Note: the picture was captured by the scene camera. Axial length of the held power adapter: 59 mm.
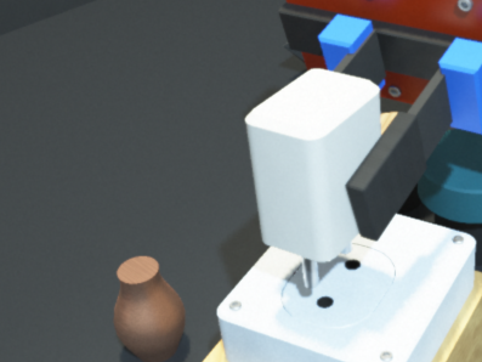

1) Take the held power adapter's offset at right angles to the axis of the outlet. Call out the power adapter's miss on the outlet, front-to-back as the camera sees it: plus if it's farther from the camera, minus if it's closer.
-4 mm
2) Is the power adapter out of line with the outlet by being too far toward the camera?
Yes
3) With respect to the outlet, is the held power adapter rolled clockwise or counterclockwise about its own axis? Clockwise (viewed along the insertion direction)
Clockwise
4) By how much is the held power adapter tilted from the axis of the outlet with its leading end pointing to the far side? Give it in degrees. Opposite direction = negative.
-4
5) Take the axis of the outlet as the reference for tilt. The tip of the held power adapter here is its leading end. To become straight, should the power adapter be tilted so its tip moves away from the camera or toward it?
It should be tilted so its tip moves away from the camera.
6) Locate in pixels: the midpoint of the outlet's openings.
(339, 283)
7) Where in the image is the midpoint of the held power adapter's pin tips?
(329, 267)
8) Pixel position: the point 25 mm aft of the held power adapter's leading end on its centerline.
(323, 200)
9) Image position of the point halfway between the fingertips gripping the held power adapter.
(315, 200)
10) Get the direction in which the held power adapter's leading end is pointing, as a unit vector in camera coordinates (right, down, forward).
[0.03, 0.85, 0.53]
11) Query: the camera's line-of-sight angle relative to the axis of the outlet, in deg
47
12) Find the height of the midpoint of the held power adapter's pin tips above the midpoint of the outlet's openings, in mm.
11
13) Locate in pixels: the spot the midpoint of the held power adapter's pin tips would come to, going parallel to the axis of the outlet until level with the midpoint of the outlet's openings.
(331, 292)
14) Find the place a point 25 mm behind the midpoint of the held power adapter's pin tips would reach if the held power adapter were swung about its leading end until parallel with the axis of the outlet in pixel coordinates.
(324, 204)
